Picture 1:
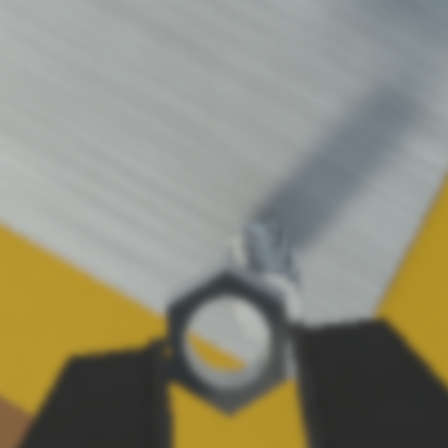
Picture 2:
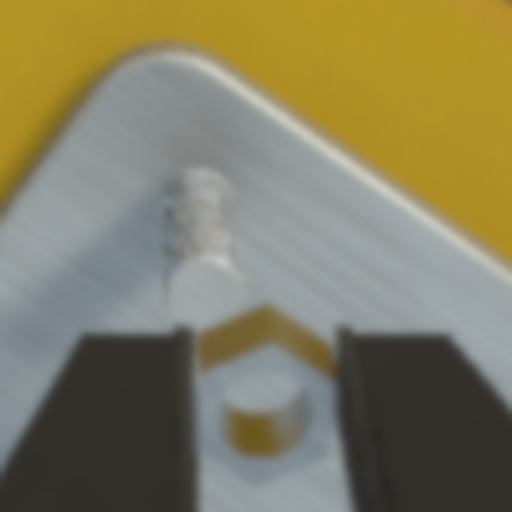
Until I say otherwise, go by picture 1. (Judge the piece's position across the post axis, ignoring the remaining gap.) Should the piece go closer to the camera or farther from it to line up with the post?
Farther
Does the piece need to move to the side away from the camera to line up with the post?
Yes
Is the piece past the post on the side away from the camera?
No
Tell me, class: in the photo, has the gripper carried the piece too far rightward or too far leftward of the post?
It has carried it too far leftward.
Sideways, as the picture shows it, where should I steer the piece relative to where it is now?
Further right
